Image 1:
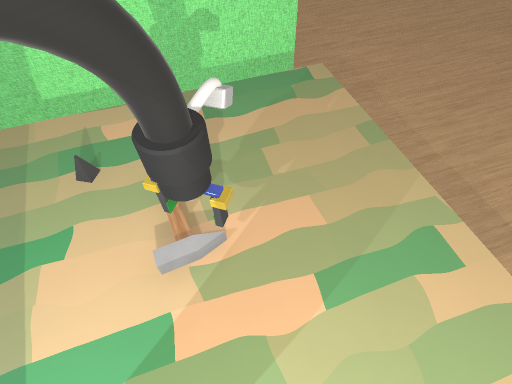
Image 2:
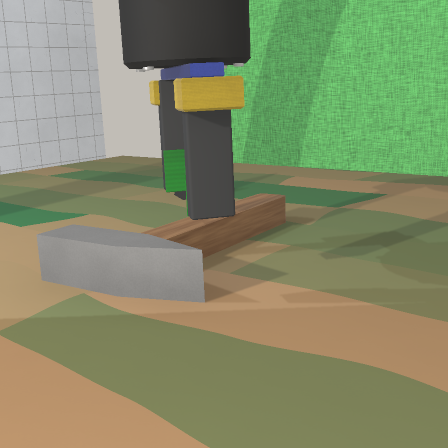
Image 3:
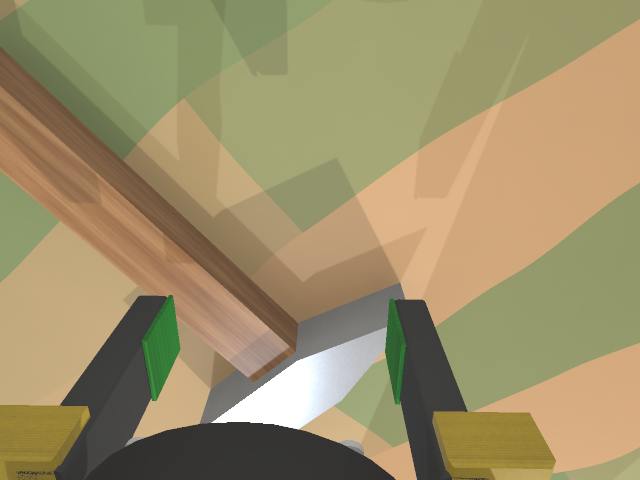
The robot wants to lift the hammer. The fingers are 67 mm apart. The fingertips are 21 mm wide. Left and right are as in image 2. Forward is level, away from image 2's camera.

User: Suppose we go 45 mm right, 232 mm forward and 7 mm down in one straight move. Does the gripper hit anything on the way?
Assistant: No
